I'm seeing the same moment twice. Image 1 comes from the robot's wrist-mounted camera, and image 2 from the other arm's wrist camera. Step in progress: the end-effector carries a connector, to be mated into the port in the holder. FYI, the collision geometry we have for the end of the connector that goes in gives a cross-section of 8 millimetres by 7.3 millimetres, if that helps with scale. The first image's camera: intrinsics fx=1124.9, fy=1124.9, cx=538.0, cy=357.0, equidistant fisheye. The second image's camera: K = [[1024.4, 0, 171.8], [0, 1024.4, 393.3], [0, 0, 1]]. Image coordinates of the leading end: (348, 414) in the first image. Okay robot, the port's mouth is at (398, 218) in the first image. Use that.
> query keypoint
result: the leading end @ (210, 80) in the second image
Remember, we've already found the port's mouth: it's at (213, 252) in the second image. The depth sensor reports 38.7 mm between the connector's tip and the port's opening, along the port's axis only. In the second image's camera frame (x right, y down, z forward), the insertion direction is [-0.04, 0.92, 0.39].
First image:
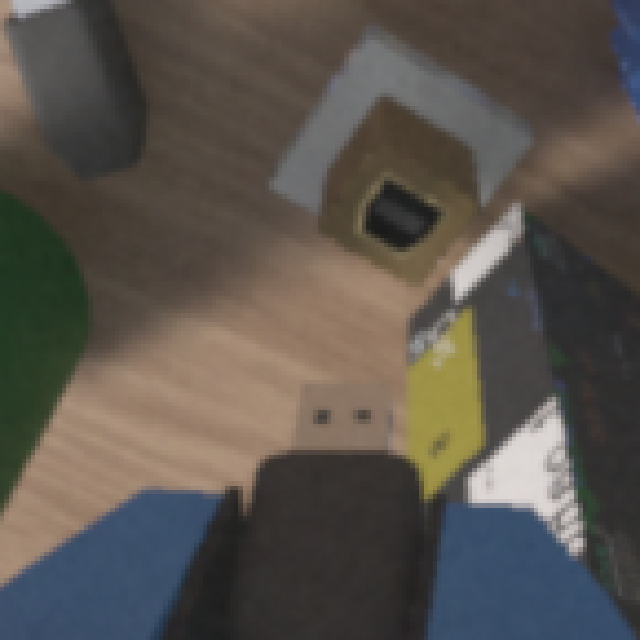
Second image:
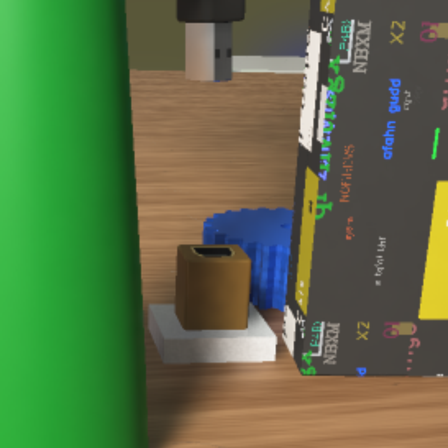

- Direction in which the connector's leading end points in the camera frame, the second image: [0.01, 0.93, 0.38]

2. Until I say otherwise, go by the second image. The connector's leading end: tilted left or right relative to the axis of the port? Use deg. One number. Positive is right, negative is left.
2.8

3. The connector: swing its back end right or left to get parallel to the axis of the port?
Right
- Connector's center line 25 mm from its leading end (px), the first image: (329, 603)
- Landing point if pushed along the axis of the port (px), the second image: (201, 255)
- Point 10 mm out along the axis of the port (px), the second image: (216, 209)
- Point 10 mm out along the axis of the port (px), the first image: (397, 258)
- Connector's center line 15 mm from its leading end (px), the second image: (210, 5)
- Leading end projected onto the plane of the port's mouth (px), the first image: (362, 223)

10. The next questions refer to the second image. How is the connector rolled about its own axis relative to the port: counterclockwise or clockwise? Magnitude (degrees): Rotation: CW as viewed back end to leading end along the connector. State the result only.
Counterclockwise, 34.4 deg

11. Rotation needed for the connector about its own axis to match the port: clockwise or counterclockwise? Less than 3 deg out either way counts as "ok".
Clockwise
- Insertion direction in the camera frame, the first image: [-0.10, -0.56, 0.82]

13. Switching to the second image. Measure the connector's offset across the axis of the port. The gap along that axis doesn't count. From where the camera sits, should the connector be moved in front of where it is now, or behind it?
behind

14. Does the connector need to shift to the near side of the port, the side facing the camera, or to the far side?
far
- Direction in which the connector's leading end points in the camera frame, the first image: [-0.08, -0.52, 0.85]

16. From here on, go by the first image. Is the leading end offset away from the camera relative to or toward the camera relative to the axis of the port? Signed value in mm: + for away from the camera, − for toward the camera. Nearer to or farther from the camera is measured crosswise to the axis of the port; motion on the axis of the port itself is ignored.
1
